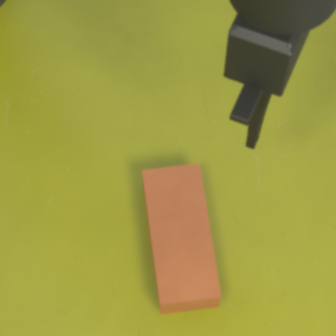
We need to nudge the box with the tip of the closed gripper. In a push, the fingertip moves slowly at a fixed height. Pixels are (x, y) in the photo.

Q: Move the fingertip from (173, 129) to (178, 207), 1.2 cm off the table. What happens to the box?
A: It slides along with almost no turn.
